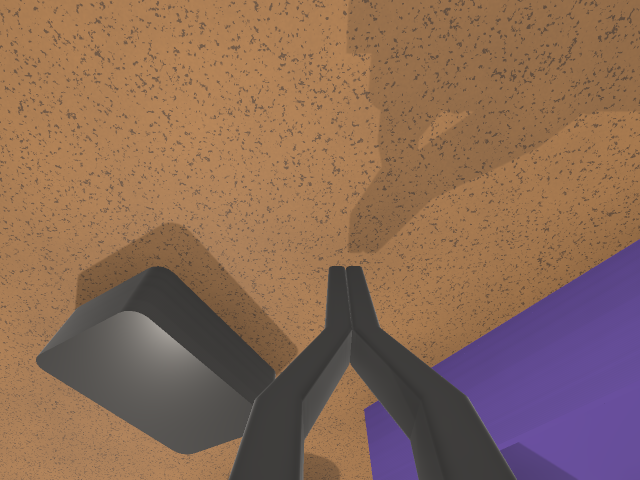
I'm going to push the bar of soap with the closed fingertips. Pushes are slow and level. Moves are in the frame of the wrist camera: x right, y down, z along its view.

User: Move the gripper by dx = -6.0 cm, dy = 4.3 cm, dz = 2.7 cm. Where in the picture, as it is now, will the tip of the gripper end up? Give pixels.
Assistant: [198, 379]

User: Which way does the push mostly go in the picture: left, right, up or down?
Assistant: left

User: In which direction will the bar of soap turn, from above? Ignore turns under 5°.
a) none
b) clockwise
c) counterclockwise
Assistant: b

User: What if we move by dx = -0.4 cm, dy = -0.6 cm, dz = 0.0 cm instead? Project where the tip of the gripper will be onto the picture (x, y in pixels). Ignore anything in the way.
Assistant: [333, 267]

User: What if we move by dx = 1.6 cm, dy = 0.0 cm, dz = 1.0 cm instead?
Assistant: [385, 282]

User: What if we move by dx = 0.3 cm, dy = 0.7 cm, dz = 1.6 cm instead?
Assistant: [348, 299]

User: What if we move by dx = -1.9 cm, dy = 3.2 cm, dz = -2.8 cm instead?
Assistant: [279, 419]

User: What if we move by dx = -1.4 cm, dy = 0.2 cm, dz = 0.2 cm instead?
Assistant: [303, 290]
